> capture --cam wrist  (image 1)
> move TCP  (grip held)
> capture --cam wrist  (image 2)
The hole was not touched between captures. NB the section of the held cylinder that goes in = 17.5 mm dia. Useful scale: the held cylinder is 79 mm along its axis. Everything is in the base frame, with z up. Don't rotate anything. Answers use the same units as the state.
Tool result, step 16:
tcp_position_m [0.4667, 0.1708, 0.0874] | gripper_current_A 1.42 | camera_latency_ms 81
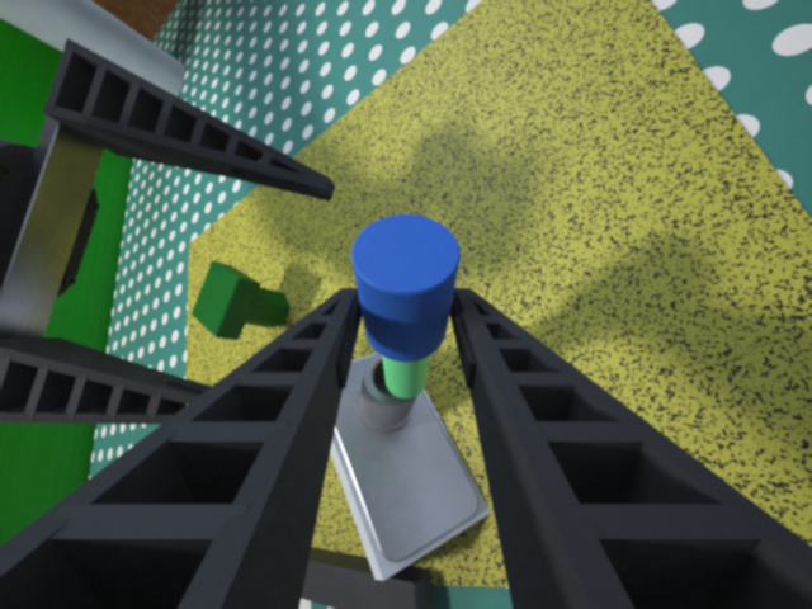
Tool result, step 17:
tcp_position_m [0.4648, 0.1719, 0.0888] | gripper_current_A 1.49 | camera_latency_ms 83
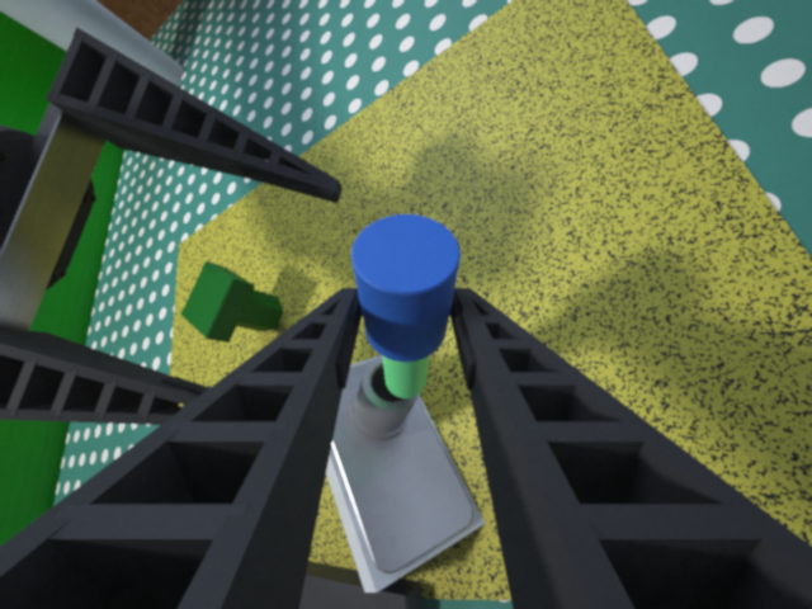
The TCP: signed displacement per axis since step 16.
[-0.0019, 0.0011, 0.0014]
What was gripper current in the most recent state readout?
1.49 A
